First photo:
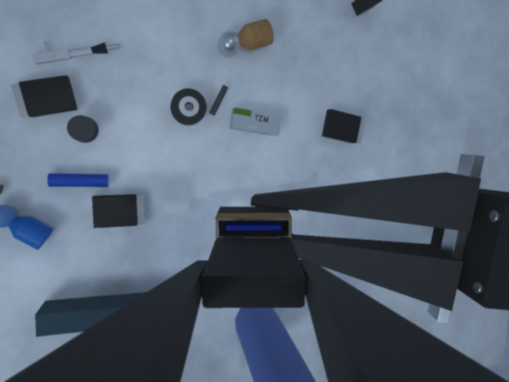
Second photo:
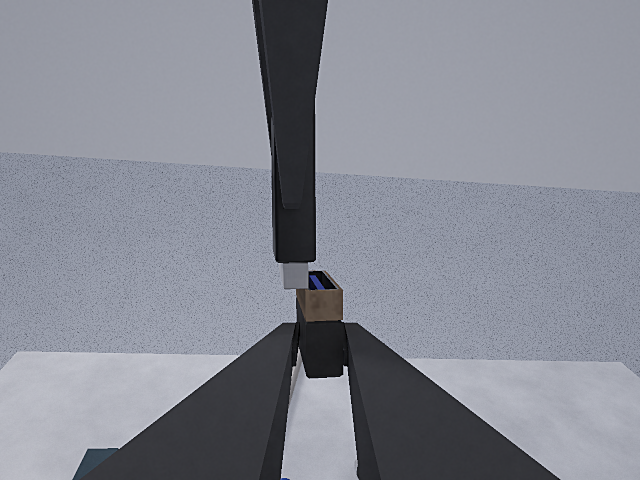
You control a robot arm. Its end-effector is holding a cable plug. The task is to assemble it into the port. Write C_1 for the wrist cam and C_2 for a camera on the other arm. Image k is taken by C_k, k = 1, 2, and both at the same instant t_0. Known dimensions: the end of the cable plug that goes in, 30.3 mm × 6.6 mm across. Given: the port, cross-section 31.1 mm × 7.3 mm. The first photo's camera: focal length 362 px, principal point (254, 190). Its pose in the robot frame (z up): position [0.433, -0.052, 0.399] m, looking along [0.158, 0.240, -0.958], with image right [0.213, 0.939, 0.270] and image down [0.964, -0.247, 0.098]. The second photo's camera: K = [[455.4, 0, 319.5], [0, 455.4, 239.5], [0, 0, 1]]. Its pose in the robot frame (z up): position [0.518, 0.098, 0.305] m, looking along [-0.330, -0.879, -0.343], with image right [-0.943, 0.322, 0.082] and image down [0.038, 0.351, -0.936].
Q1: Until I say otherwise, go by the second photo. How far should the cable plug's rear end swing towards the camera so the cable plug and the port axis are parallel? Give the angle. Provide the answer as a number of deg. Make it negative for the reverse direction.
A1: 0

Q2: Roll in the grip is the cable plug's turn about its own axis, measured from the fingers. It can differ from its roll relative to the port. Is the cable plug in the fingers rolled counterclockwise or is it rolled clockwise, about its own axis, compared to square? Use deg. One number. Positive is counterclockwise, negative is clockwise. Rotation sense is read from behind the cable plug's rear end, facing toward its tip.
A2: 0

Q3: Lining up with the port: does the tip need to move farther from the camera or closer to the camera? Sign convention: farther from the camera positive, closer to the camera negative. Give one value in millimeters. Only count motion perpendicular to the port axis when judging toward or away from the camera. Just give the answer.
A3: 0.6

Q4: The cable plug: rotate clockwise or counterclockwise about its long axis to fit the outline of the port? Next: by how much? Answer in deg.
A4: 0°
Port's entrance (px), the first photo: (253, 228)
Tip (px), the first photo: (253, 244)
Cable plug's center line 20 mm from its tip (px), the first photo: (253, 259)
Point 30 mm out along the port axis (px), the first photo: (253, 250)
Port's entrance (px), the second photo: (316, 279)
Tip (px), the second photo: (292, 279)
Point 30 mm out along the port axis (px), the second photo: (315, 178)
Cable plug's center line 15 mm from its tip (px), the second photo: (291, 229)
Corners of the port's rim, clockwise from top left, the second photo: (300, 271), (321, 270), (337, 289), (309, 290)
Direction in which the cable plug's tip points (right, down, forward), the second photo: [0.00, 1.00, 0.09]
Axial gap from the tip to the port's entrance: 0.2 mm
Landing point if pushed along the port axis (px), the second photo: (292, 280)
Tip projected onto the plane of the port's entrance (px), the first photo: (253, 244)
